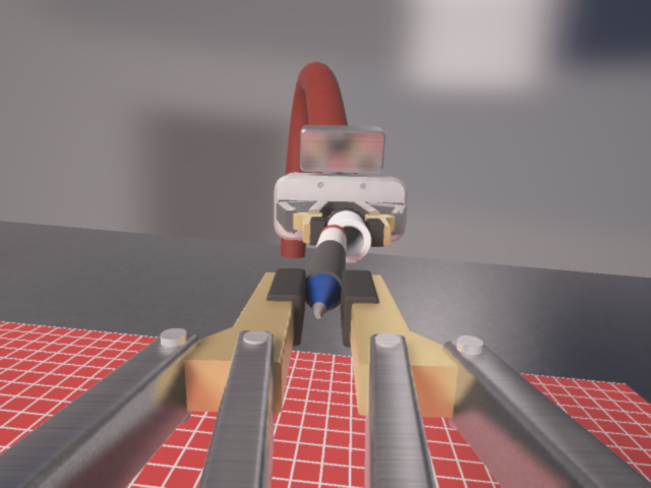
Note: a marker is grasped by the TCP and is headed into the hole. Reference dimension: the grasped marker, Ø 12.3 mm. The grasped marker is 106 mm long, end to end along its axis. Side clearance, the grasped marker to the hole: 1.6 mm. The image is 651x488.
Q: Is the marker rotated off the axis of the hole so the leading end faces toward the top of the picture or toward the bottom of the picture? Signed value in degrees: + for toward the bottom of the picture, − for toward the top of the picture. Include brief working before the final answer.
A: Leading end at (333, 236)
50 mm back along its center line: (328, 261)
If it were straight, that would be at (336, 261)
The difference has a component of 0.3 px toward the bottom of the picture
At about 2.64 px/mm, that's 0.3 / 2.64 = 0.1 mm
Its back end leans asin(0.1 / 50) = 0° that way
So: 0
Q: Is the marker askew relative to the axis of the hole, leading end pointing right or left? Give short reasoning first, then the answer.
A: Leading end at (333, 236)
50 mm back along its center line: (328, 261)
If it were straight, that would be at (336, 261)
The difference has a component of 7.1 px left
At about 2.71 px/mm, that's 7.1 / 2.71 = 2.6 mm
Its back end leans asin(2.6 / 50) = 3° that way, so its leading end points right
So: right
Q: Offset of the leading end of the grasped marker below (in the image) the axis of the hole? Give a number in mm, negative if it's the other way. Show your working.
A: Leading end at (333, 236), hole at (349, 241)
Gap along the axis ≈ 8.8 mm
Pushed straight in, it lands at (333, 233)
Its miss has a component of 8.4 px toward the top of the picture
Scale that way ≈ 1.96 px/mm
Offset = 8.4 / 1.96 = 4.3 mm
So: -4.3
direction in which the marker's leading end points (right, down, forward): [0.05, -0.20, 0.98]
